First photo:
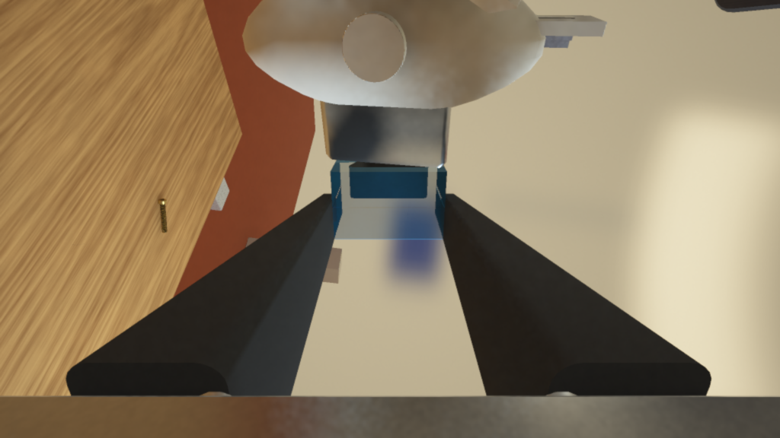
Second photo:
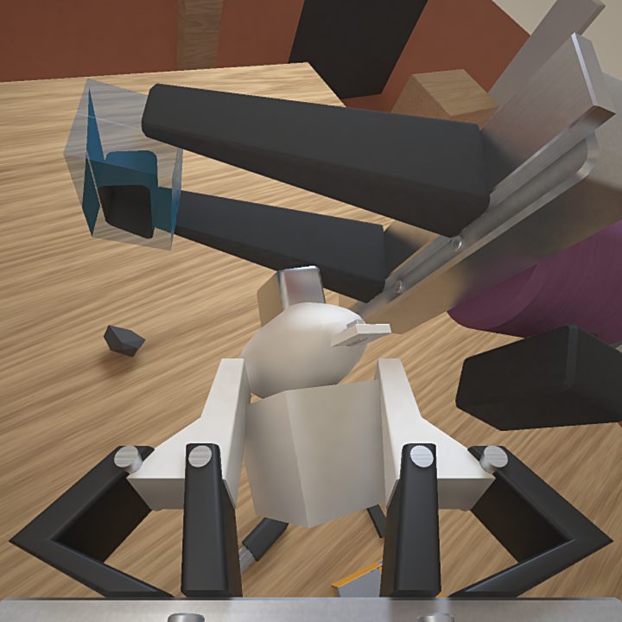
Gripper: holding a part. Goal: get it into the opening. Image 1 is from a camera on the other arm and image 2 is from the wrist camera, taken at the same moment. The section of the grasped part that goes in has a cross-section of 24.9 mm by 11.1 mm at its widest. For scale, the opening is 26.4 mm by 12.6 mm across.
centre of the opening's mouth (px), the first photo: (388, 162)
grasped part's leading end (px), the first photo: (389, 152)
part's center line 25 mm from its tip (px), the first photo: (387, 22)
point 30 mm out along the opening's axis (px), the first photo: (388, 68)
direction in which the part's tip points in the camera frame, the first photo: [0.01, 0.83, 0.55]
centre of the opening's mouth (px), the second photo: (127, 211)
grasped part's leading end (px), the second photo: (282, 282)
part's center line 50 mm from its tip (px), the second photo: (312, 460)
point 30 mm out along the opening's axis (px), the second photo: (103, 313)
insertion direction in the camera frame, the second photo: [0.02, -0.93, 0.36]
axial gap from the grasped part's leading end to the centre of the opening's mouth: 13.7 mm
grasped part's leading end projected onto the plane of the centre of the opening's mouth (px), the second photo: (284, 242)
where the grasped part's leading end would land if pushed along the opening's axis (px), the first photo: (389, 211)
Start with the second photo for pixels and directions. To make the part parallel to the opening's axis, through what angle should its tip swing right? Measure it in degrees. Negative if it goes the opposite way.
12
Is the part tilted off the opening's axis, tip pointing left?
yes
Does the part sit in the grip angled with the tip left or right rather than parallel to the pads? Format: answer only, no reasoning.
left
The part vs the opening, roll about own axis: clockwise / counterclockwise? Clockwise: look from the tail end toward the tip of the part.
clockwise
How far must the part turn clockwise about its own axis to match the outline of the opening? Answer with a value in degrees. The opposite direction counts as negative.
-11
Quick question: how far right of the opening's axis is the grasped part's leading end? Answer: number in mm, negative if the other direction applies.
44.7
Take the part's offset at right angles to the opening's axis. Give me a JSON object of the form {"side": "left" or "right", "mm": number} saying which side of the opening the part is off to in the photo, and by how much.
{"side": "right", "mm": 44.7}
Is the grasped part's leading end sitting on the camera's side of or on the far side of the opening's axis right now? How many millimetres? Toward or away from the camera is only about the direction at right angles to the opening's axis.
far side, 1.2 mm
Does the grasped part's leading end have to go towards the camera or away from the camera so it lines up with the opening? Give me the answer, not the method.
towards
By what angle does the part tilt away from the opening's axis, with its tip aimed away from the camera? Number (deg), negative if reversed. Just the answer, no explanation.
-1
